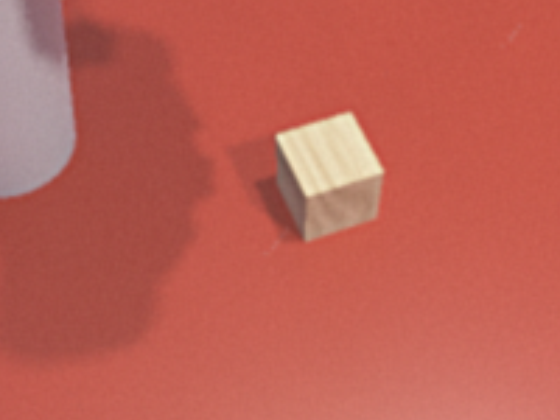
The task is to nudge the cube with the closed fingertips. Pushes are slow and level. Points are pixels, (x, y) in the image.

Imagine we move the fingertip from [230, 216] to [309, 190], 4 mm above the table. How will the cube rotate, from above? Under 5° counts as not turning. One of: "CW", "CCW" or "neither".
CW
